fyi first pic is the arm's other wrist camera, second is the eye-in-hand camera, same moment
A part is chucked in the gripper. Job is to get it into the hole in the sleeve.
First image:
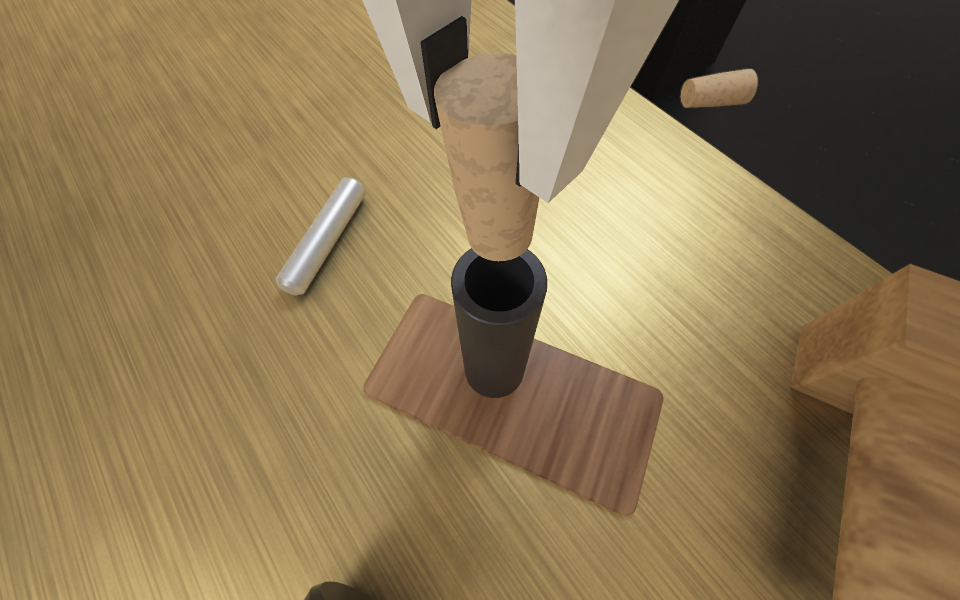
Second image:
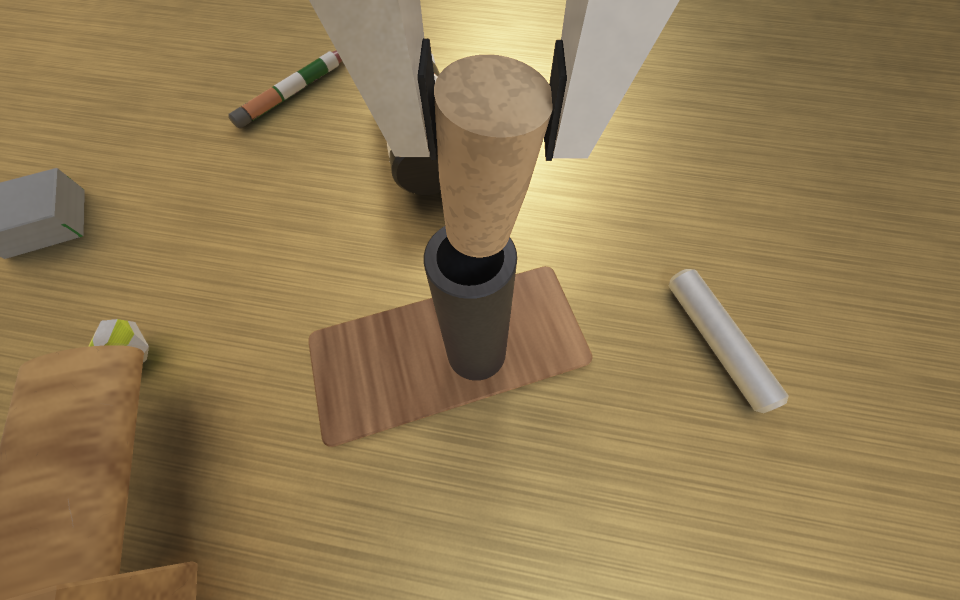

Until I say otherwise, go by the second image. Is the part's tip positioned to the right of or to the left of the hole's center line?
right

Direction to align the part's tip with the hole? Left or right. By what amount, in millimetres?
2.1 mm left

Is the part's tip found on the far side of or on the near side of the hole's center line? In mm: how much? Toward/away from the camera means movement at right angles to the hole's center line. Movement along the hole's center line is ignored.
2.4 mm to the near side

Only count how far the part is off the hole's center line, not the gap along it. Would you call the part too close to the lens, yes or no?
Yes

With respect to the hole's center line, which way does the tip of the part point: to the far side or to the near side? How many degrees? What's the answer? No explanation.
1° to the far side

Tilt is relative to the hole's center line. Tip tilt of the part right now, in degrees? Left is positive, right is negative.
+5°

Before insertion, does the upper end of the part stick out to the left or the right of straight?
right
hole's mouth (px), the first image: (499, 279)
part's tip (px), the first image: (500, 235)
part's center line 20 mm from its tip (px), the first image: (496, 161)
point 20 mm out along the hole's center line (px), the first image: (501, 230)
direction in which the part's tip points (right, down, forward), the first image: [0.06, 0.51, 0.86]
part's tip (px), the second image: (478, 230)
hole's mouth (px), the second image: (470, 255)
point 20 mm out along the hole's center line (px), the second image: (466, 203)
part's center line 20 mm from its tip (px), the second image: (486, 162)
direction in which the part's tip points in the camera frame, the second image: [-0.09, 0.44, 0.90]
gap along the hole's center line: 14.0 mm
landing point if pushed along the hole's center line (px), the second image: (479, 263)
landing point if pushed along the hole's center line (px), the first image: (498, 268)

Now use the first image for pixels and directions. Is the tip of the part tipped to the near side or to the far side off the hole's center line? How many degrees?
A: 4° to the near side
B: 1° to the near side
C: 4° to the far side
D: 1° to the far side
A

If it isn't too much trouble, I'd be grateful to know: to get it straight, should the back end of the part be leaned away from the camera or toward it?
Toward
